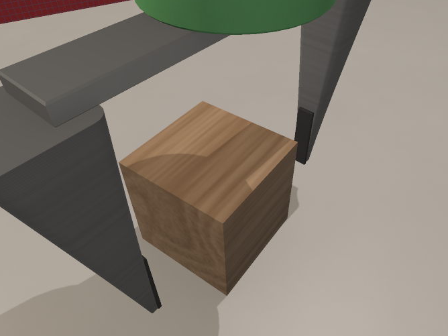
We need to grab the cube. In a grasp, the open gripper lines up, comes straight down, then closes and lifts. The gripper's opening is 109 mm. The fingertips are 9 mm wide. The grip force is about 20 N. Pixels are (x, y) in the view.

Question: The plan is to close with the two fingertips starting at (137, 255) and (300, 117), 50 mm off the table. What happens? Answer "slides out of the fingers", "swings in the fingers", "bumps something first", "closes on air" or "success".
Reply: success
